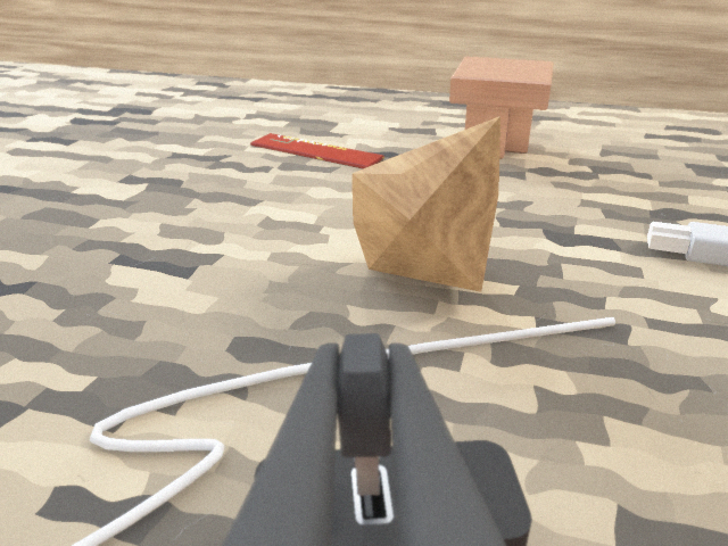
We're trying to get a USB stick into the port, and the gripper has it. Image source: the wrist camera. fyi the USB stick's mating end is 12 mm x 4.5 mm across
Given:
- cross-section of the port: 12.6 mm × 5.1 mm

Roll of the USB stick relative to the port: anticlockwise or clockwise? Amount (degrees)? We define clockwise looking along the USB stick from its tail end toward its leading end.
Clockwise, 5°
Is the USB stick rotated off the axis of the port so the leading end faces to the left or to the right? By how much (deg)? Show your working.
Leading end at [368, 471]
30 mm back along its center line: [362, 353]
If it were straight, that would be at [369, 352]
The difference has a component of 6.8 px to the left
At about 5.65 px/mm, that's 6.8 / 5.65 = 1.2 mm
Its tail end leans asin(1.2 / 30) = 2° that way, so its leading end points to the right
=> Right, 2°
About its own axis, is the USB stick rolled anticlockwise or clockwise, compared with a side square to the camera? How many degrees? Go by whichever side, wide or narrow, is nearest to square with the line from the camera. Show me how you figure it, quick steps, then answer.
Across its leading end, its midline runs from [357, 471] to [379, 471]
Square to the camera, that would run from [357, 472] to [379, 470]
So it's rolled about 2° clockwise
=> Clockwise, 2°
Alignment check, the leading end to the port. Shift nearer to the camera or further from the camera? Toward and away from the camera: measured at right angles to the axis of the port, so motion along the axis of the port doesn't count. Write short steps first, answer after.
Leading end at [368, 471], port at [371, 493]
Gap along the axis ≈ 7.3 mm
Pushed straight in, it lands at [368, 496]
Its miss has a component of 2.5 px nearer to the camera
Scale that way ≈ 3.91 px/mm
Offset = 2.5 / 3.91 = 0.6 mm
=> Further
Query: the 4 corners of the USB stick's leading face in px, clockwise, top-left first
[357, 449], [378, 448], [380, 495], [356, 496]
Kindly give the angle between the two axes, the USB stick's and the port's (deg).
2°
